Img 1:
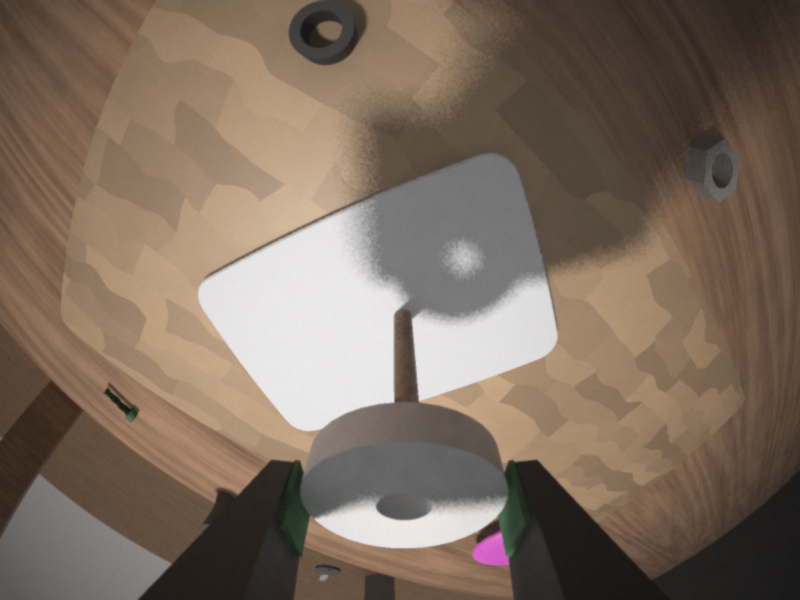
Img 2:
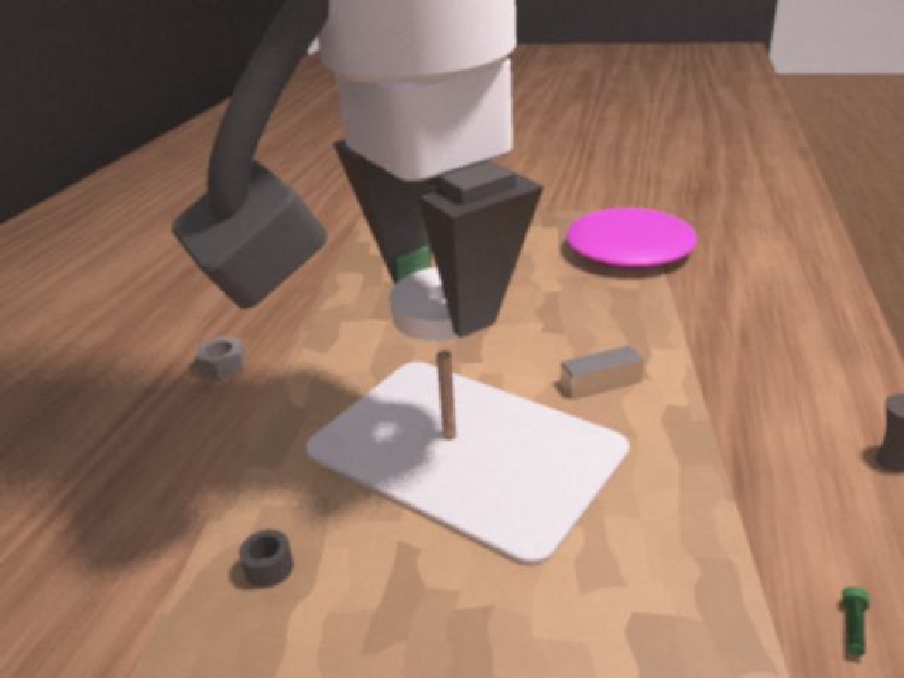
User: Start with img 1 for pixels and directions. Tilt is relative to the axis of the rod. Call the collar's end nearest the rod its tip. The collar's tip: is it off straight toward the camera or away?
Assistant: Away, by 2.0°.
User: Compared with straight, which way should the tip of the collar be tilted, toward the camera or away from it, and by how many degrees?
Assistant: Toward the camera, 2.0°
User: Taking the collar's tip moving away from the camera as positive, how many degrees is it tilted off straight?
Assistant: 2.0°
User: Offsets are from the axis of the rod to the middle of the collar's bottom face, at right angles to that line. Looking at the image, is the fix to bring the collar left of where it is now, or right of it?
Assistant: The fix is to bring it right.
